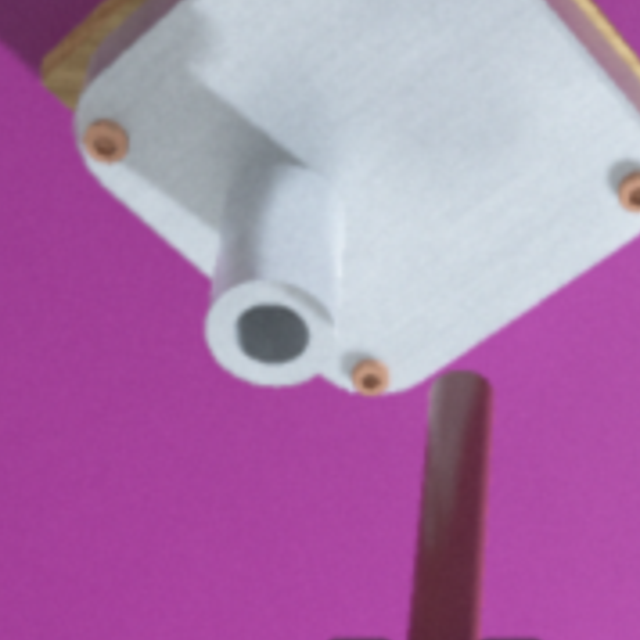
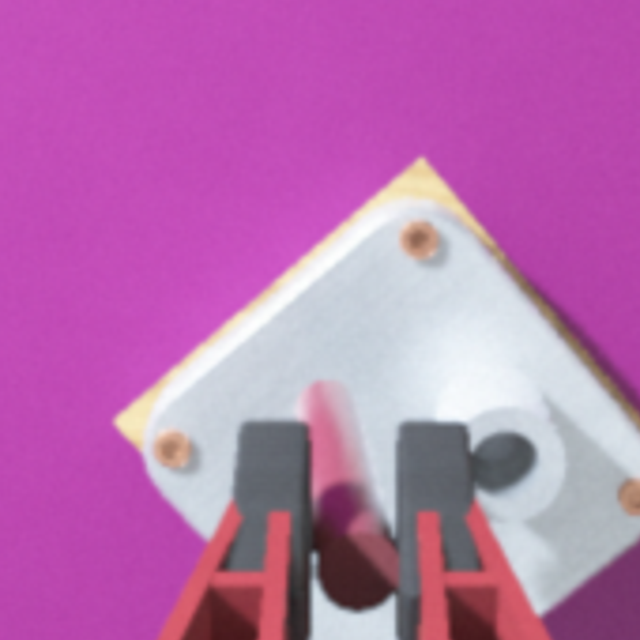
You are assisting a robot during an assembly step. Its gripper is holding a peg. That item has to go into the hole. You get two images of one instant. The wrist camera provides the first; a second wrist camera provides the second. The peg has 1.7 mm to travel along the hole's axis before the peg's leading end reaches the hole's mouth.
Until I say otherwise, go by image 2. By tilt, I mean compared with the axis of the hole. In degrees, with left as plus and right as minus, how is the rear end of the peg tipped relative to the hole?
-3°
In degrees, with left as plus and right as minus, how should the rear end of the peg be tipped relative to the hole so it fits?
+3°
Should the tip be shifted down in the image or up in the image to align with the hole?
down
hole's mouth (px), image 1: (271, 334)
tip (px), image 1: (462, 395)
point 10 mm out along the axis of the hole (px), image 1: (265, 393)
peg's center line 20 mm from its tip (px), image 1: (452, 518)
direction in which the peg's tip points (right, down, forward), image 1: [0.06, -0.75, 0.66]
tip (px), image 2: (327, 409)
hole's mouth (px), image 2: (505, 465)
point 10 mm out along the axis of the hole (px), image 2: (512, 488)
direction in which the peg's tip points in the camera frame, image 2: [-0.06, -0.26, 0.96]
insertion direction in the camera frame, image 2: [0.00, -0.26, 0.97]
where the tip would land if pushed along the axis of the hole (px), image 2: (327, 406)
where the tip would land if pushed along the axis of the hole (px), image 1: (462, 385)
